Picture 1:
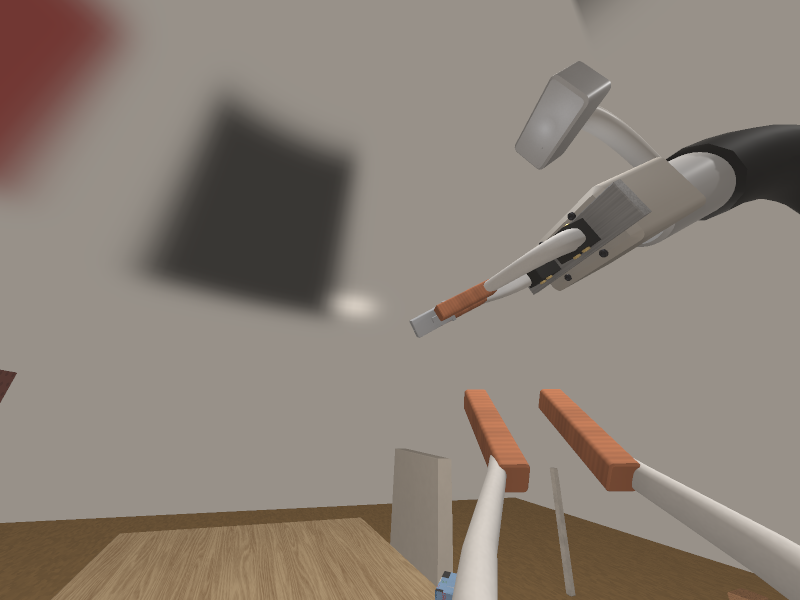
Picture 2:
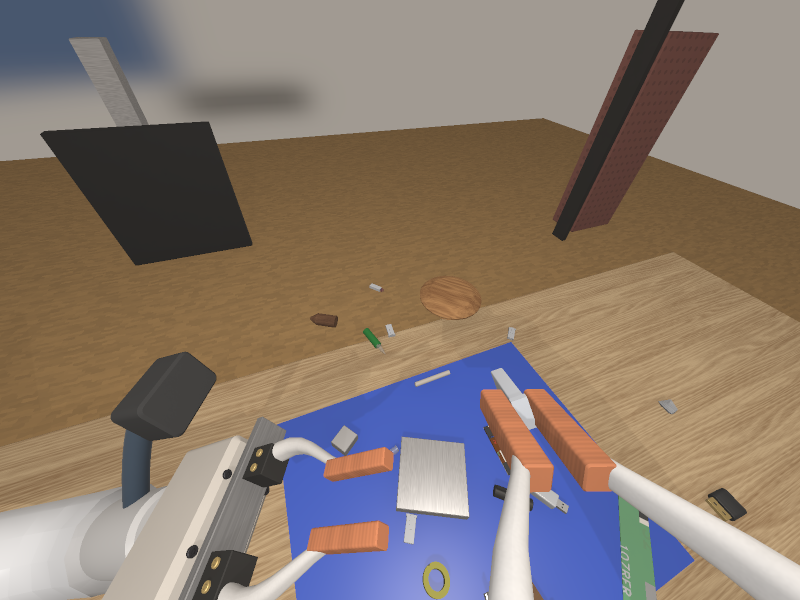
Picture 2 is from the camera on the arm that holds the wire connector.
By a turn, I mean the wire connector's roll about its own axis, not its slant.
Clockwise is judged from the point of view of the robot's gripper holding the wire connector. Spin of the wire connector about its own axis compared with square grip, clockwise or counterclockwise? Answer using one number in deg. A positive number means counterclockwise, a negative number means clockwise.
+21.6
